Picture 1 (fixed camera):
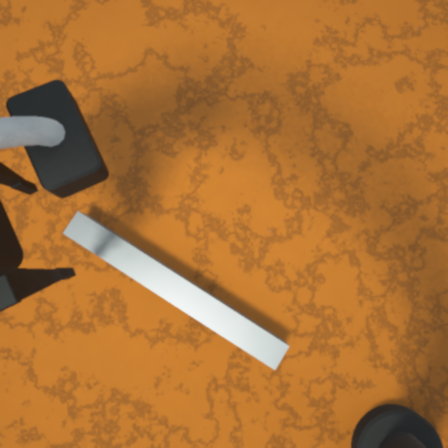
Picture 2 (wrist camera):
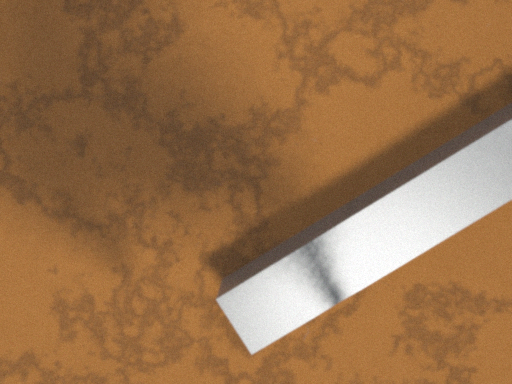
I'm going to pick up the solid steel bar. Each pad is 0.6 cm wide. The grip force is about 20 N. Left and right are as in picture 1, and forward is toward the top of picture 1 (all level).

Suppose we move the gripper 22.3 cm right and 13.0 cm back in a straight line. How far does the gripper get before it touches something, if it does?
All the way
